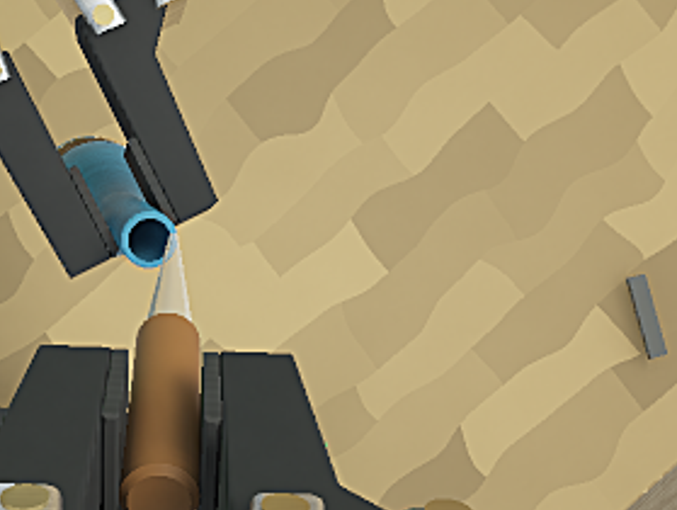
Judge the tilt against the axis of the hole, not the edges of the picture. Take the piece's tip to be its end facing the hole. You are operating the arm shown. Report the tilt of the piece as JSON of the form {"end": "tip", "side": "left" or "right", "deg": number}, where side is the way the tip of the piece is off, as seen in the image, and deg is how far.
{"end": "tip", "side": "right", "deg": 12}
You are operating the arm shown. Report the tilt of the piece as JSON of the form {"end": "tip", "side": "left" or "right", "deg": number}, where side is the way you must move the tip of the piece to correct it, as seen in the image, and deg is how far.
{"end": "tip", "side": "left", "deg": 12}
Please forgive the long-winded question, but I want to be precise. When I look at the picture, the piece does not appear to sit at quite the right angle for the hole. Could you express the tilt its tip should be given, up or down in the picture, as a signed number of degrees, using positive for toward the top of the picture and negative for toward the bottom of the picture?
-14°
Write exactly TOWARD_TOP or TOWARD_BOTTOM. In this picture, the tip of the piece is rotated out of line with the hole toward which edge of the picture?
TOWARD_TOP
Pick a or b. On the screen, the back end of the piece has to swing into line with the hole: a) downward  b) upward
b
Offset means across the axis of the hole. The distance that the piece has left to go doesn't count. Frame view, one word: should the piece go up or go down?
down
